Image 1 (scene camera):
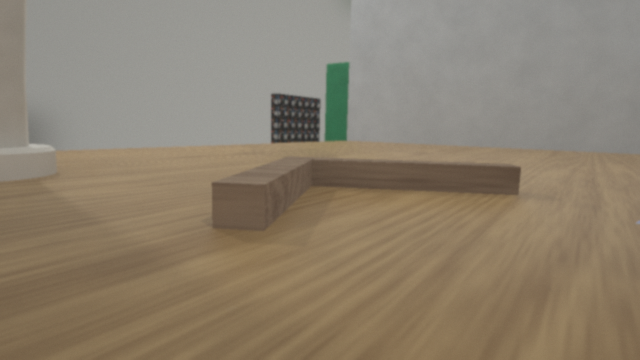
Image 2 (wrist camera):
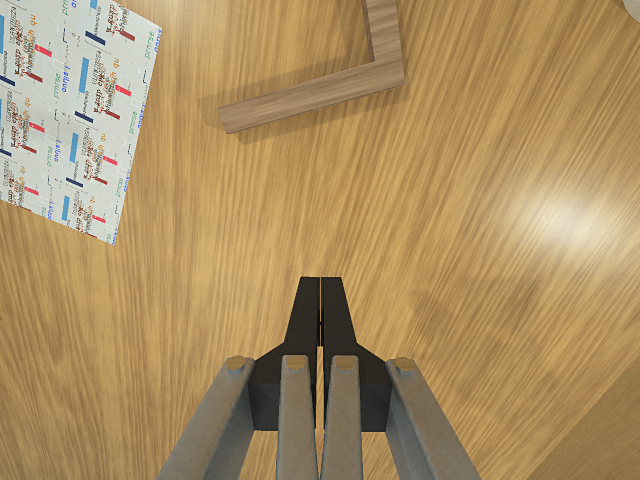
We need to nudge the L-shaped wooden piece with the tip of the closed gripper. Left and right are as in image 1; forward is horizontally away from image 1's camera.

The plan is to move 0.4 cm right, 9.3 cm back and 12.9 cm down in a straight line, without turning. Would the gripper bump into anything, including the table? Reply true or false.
false
